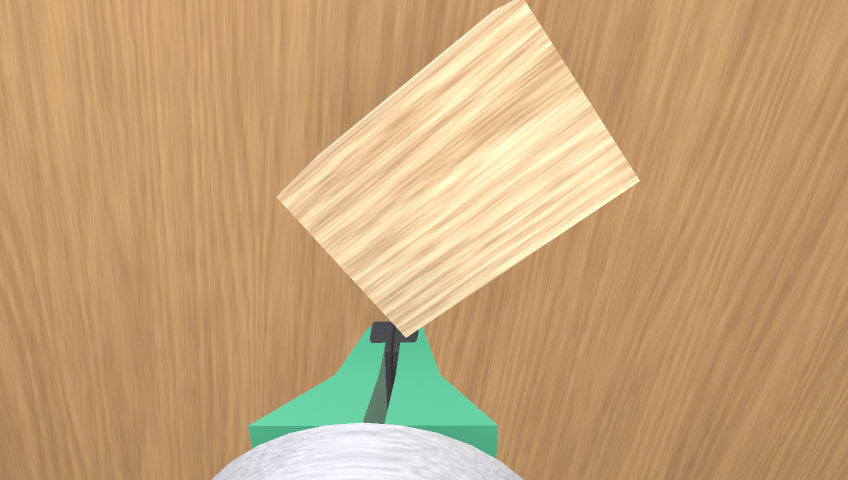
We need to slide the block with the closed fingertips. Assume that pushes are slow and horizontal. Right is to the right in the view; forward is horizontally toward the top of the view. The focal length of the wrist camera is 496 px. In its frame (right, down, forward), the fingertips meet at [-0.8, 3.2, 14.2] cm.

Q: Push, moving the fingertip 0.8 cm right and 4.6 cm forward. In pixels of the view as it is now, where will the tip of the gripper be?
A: [423, 196]

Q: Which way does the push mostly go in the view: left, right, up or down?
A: up

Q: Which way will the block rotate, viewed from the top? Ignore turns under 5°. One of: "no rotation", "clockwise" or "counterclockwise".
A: clockwise

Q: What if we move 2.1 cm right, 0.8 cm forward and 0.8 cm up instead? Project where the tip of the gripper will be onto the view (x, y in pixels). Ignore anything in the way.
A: [473, 344]

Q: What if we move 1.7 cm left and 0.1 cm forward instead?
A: [336, 347]

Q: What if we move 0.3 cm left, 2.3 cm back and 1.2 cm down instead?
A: [391, 391]

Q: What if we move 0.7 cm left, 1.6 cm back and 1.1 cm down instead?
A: [377, 375]
